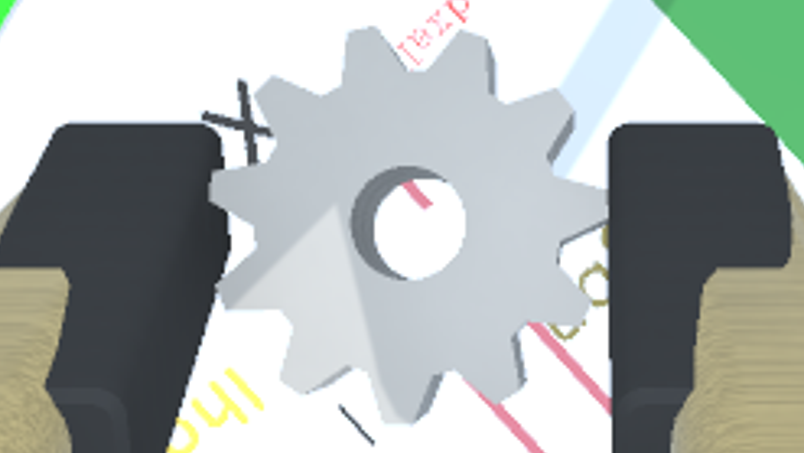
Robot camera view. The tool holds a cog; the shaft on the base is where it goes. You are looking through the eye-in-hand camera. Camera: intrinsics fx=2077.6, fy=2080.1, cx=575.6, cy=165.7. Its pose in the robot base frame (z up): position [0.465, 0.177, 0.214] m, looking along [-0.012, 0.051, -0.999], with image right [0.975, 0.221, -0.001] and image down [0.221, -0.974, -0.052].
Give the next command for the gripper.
It's lined up and straight, so slide it straight on.

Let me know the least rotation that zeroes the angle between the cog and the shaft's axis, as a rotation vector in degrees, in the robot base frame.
[0, 0, 0]

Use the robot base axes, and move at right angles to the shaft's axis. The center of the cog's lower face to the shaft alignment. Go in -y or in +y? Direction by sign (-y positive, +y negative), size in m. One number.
-0.0001

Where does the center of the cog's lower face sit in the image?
[425, 229]

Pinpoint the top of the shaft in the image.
[454, 236]

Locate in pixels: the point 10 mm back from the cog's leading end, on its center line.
[410, 224]

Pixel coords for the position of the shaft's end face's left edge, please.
[415, 236]

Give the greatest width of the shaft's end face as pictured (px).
78 px

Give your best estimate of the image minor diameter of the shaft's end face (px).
77 px

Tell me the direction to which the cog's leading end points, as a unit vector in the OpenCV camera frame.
[0.00, 0.06, 1.00]

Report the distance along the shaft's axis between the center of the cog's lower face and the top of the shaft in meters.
Can't tell exactly when looking along the axis: probably 0.0210 to 0.0360 m. A look from the side would settle it.

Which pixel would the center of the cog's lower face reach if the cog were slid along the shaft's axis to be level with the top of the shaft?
[452, 238]

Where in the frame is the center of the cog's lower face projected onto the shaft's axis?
[427, 227]

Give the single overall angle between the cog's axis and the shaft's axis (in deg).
0.4 degrees
